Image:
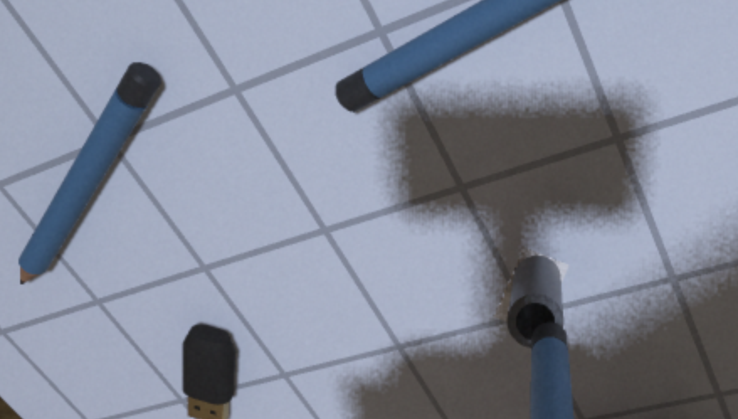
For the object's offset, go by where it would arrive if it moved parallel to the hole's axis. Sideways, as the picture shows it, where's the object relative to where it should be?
Too far right
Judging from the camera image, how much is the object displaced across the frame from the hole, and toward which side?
3.2 mm toward the right
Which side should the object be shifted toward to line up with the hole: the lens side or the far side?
the lens side
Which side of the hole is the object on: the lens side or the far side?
the far side
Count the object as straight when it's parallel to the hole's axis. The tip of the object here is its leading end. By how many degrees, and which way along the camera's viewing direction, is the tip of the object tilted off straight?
6° toward the camera
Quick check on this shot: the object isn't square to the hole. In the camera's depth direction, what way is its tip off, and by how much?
Toward the camera, 6°
